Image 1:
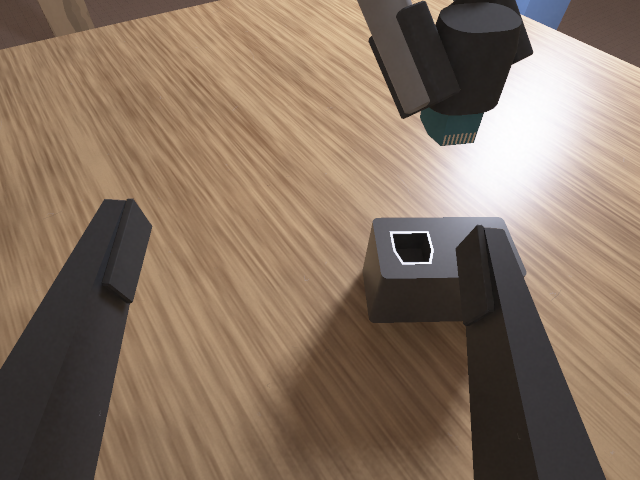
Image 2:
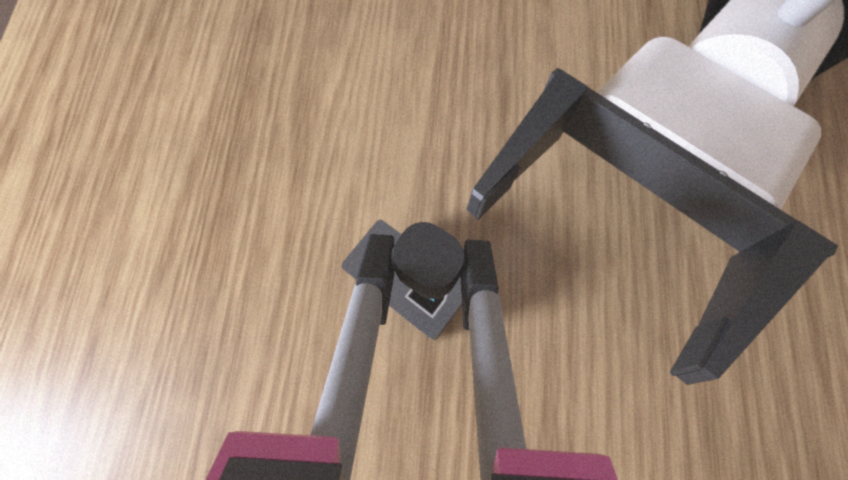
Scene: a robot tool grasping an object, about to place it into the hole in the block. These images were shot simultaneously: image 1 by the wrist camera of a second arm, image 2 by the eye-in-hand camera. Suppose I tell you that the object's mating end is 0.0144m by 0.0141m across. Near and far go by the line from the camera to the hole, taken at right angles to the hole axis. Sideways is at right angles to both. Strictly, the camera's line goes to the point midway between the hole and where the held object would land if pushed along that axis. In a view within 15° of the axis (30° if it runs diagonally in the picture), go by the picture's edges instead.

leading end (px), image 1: (449, 130)
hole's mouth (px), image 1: (412, 247)
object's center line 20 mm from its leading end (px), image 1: (466, 66)
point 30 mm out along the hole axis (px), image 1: (430, 196)
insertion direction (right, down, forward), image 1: [-0.03, 0.62, 0.78]
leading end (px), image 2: (427, 272)
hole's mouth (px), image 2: (429, 293)
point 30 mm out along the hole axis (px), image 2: (426, 283)
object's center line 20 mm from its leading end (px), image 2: (428, 262)
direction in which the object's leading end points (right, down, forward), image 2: [0.00, 0.23, 0.97]
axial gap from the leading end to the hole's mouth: 58.2 mm
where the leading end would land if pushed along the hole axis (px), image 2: (432, 295)
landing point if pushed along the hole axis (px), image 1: (408, 247)
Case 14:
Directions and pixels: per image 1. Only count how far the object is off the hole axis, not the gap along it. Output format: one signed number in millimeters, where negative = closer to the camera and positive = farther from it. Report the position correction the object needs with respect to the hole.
0.8
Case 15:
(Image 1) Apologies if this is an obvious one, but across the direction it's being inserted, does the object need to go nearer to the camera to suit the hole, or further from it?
further
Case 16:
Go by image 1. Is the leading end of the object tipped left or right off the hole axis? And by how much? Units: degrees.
3° right
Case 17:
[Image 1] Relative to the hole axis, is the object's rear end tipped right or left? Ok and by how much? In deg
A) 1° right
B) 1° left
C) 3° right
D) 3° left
D
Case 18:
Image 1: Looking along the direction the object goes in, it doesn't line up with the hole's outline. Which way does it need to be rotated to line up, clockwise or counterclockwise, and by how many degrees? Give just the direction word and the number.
clockwise 4
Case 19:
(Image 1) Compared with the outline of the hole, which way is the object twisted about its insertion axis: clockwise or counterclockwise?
It's twisted counterclockwise.
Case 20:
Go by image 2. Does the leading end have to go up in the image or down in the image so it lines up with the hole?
up
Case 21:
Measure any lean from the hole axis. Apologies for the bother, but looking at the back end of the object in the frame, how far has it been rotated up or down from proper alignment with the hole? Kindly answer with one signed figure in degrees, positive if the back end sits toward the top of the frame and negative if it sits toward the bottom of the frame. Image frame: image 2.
-2°
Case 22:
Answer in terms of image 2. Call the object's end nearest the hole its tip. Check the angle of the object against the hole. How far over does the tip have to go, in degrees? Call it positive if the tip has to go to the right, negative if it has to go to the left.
+3°
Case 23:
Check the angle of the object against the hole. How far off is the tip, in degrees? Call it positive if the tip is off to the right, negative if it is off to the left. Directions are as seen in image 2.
-3°
